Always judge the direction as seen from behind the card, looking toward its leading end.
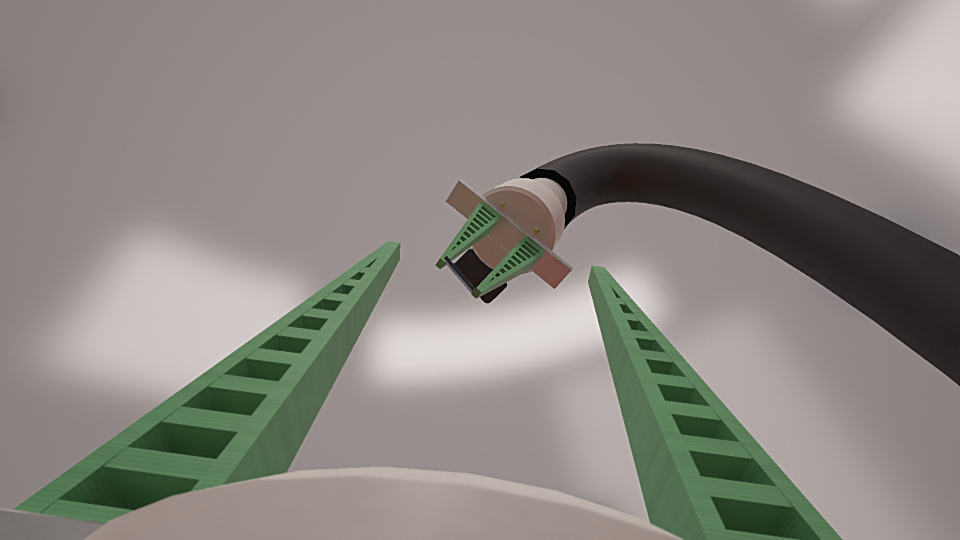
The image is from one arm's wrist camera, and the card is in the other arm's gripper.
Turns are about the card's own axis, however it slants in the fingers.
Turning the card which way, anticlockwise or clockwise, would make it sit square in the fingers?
Clockwise
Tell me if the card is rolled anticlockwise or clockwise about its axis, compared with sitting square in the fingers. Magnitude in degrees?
10° anticlockwise
